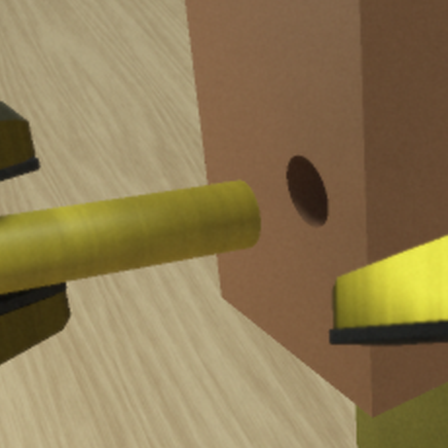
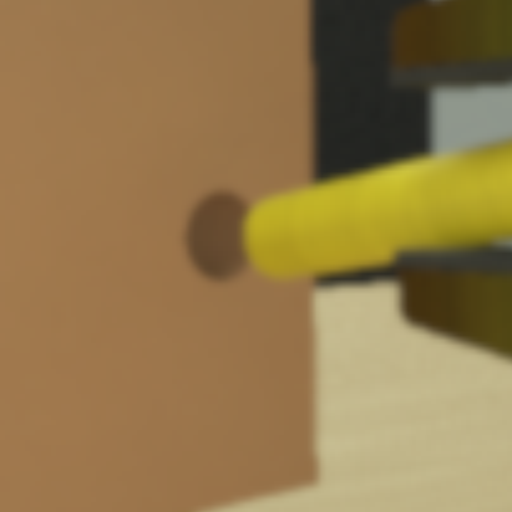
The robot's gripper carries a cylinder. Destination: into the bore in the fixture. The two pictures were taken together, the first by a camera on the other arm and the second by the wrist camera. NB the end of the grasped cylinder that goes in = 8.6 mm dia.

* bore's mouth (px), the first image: (307, 191)
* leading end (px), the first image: (244, 214)
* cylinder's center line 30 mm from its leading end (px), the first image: (13, 252)
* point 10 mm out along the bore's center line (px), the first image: (242, 214)
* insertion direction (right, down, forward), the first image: [0.80, -0.39, 0.46]
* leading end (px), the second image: (279, 238)
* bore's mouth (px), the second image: (222, 236)
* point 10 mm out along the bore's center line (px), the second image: (280, 238)
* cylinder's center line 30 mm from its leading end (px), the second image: (478, 196)
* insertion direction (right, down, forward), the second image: [-0.72, 0.00, 0.69]
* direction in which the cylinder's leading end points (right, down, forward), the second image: [-0.67, 0.14, 0.72]
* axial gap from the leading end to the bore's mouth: 10 mm
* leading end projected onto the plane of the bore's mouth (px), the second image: (222, 236)
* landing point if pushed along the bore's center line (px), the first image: (307, 192)
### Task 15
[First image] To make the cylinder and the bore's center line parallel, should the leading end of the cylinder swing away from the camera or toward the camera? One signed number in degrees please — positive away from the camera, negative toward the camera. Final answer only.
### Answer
-2
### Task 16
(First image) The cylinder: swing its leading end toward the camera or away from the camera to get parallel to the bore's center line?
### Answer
toward
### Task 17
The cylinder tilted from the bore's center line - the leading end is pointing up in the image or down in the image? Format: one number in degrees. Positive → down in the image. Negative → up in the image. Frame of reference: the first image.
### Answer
+9
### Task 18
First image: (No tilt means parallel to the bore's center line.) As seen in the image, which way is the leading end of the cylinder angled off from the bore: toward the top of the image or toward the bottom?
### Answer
bottom
